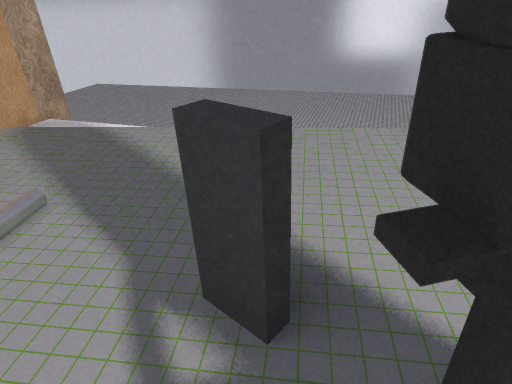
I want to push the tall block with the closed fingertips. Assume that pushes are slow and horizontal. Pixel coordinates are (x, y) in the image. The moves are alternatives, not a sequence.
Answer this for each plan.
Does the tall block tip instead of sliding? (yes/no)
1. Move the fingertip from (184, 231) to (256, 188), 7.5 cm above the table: yes
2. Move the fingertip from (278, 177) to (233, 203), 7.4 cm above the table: yes
